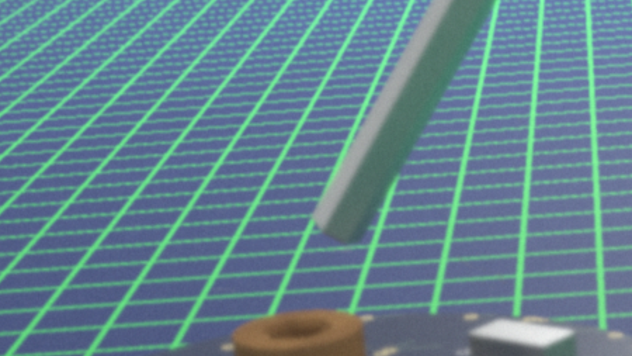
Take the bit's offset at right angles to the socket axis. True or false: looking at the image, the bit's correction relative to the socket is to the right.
False
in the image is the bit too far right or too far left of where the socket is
too far right
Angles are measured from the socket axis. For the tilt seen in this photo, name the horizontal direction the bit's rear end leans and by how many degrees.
Right, 33.4°
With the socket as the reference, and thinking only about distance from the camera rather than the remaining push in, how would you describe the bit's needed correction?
Closer to the camera
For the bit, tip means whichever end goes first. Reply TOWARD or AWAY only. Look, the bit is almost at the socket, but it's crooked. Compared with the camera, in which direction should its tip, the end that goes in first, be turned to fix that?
TOWARD
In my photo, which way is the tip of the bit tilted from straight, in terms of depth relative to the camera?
Away from the camera
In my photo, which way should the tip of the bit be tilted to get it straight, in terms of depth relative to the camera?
Toward the camera
